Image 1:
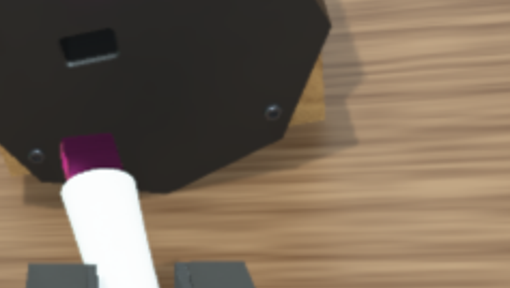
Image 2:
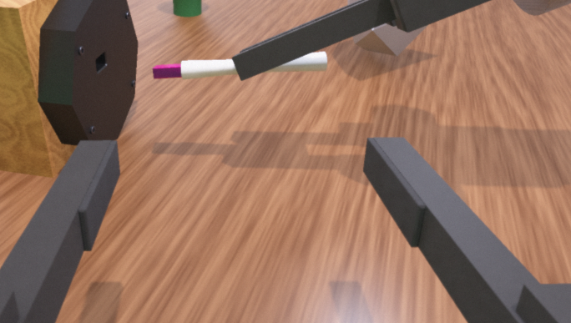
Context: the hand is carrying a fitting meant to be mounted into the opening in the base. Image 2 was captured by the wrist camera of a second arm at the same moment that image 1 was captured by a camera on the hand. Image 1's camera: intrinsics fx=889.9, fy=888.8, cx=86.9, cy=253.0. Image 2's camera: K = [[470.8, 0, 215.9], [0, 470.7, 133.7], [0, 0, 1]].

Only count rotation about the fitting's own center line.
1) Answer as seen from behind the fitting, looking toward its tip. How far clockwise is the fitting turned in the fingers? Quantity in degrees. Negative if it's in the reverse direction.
-1

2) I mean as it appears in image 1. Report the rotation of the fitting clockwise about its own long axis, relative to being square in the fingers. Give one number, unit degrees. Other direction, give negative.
-1
